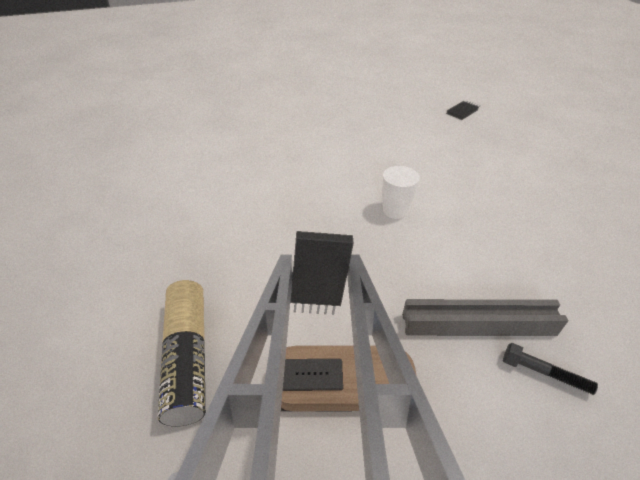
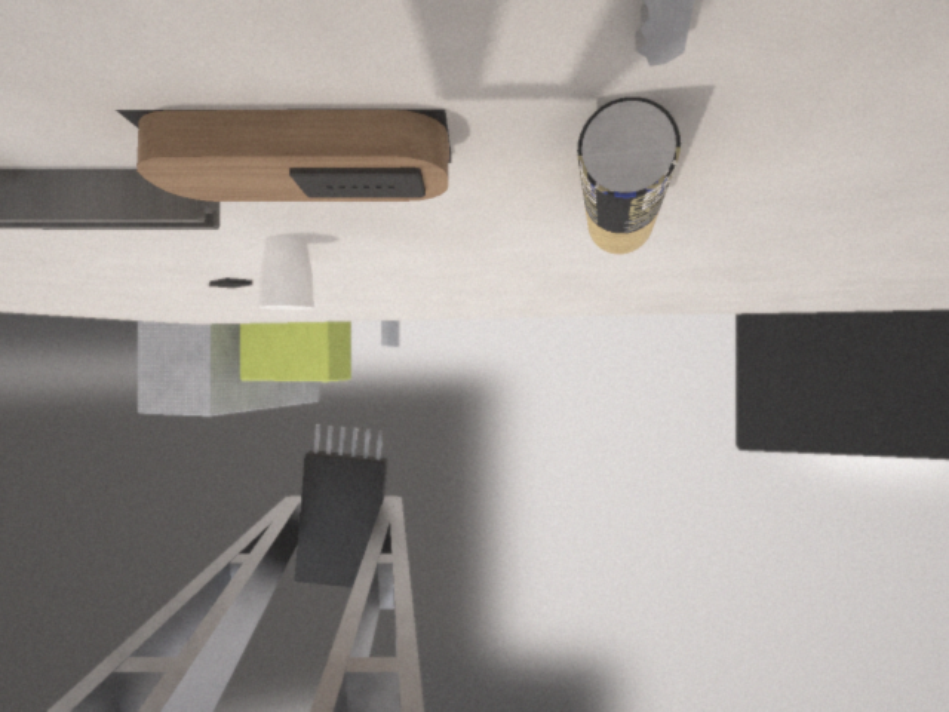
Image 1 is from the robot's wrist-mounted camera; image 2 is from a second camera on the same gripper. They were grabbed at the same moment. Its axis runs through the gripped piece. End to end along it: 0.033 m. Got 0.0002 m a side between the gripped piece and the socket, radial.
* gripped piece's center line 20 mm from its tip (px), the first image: (320, 269)

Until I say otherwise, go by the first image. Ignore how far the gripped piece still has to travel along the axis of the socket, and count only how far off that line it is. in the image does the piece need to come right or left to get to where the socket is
left
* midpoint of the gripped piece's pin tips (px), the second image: (349, 427)
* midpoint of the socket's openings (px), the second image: (360, 187)
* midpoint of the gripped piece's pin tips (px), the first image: (313, 312)
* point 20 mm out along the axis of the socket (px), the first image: (311, 352)
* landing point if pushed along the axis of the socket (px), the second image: (353, 186)
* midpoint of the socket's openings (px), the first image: (311, 373)
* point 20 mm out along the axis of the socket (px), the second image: (358, 281)
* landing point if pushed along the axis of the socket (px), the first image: (315, 374)

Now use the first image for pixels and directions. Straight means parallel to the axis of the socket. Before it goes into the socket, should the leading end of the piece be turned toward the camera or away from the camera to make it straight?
away

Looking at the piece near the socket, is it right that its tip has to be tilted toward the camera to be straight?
No
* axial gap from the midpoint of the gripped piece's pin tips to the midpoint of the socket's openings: 50.0 mm

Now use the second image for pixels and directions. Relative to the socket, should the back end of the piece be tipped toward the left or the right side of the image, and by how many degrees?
Toward the right side, 4 degrees

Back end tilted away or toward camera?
away

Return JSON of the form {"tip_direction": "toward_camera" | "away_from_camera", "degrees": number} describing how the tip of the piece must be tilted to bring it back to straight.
{"tip_direction": "away_from_camera", "degrees": 11}
